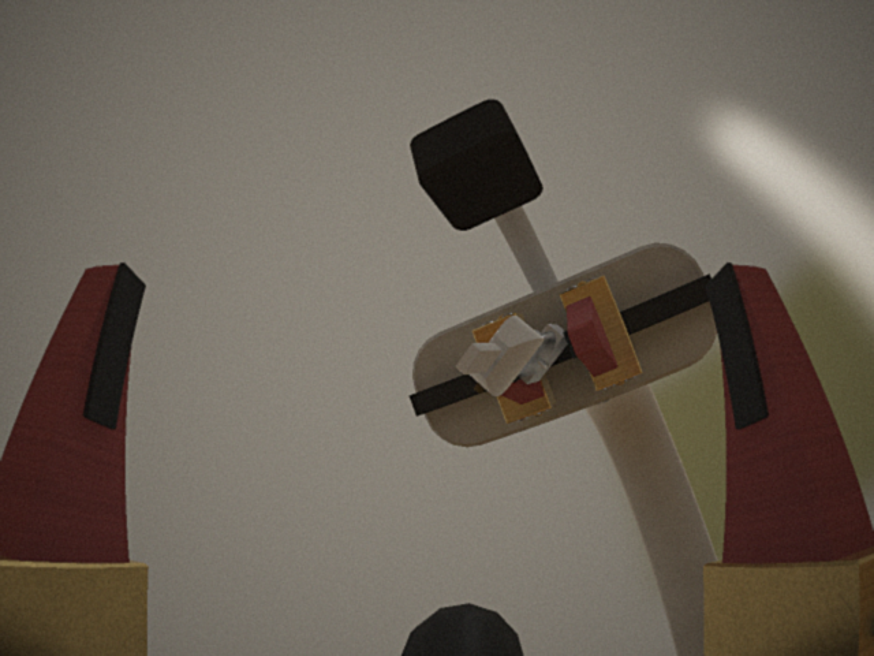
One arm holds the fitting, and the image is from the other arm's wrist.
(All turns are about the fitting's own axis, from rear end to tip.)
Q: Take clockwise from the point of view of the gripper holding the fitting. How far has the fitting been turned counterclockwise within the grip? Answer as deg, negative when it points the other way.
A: -30
